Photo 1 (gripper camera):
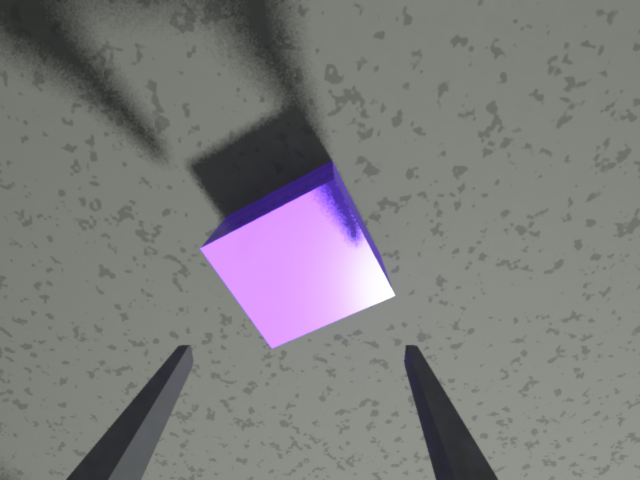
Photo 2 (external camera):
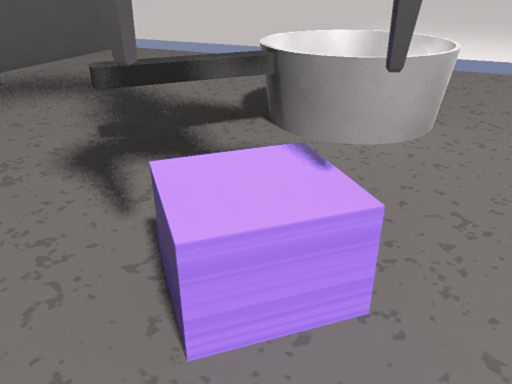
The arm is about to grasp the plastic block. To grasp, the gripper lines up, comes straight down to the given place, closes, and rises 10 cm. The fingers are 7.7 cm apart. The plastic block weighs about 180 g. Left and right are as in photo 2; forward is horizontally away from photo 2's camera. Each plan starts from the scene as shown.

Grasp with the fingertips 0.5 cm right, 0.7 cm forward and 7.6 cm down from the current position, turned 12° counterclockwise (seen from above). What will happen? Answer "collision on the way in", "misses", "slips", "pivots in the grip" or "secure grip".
collision on the way in

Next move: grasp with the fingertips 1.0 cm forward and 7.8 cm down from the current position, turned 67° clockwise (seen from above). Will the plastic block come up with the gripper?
Yes

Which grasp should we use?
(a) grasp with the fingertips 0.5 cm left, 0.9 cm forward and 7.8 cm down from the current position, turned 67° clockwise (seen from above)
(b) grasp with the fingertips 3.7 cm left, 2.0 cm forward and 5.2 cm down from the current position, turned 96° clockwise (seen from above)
(a)
